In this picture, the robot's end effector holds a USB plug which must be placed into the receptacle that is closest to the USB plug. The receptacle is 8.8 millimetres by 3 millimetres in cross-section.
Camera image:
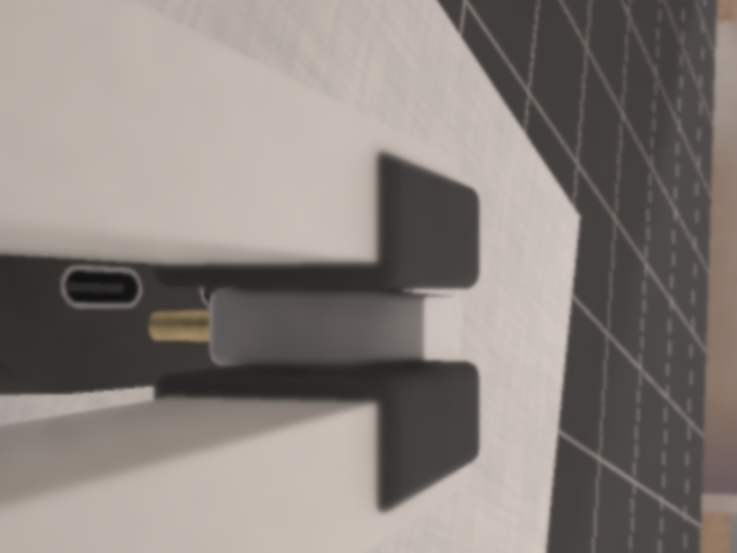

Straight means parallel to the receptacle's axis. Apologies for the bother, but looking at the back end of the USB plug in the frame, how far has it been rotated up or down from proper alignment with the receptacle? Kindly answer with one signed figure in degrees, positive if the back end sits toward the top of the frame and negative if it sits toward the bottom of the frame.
-3°
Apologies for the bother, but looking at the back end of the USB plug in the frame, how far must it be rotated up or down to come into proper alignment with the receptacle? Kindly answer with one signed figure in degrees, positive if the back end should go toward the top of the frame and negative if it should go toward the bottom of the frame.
+3°
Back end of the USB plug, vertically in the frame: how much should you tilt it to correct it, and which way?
3°, up
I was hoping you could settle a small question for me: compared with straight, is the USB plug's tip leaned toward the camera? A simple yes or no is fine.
Yes
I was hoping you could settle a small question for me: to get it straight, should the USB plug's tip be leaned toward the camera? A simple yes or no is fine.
No
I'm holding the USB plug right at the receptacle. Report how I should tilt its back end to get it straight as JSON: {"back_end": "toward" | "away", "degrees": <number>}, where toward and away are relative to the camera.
{"back_end": "toward", "degrees": 9}
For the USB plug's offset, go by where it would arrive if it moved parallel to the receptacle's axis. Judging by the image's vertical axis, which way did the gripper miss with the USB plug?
Down
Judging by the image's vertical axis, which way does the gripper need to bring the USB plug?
Up
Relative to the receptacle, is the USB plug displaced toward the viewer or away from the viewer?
Toward the viewer
